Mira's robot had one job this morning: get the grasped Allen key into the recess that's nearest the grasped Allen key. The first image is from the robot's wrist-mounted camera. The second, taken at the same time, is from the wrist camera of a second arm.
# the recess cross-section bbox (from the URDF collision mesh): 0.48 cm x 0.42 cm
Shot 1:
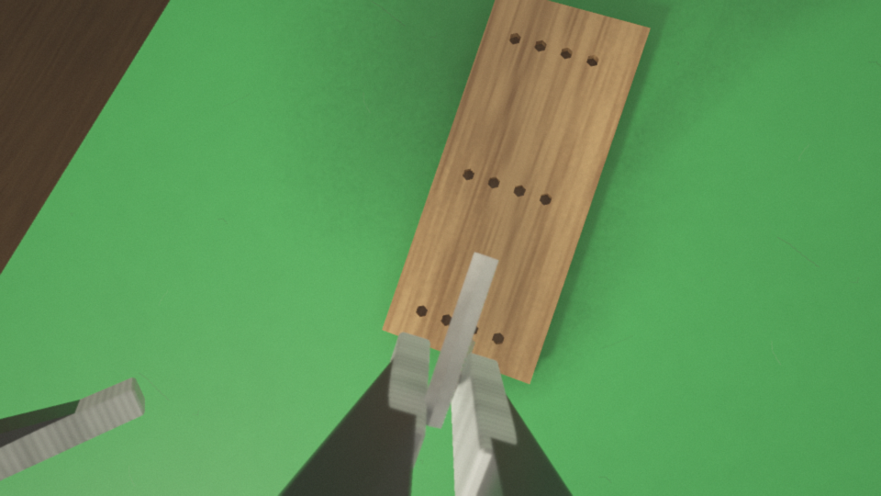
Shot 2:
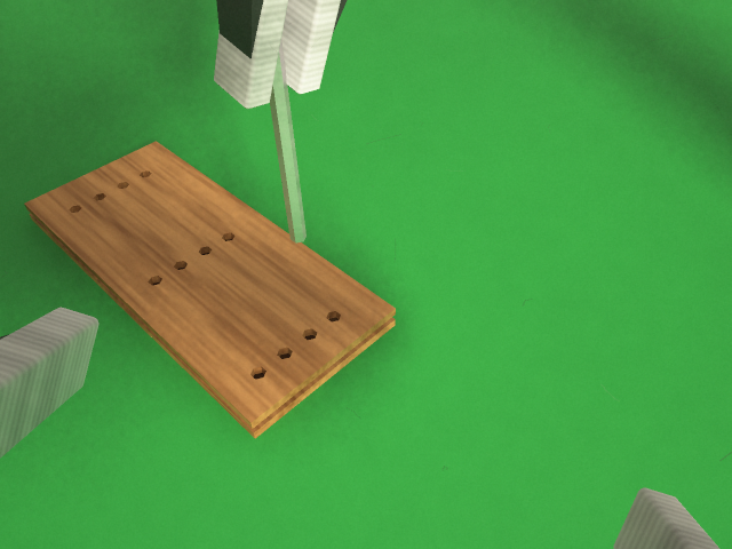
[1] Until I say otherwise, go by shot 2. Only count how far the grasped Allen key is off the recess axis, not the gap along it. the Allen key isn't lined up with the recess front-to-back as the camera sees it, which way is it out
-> back, away from the camera
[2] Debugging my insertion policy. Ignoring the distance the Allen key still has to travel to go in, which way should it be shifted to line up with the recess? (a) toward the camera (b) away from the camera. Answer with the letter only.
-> a
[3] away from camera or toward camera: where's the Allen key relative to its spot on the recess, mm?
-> away from camera, 0.6 mm
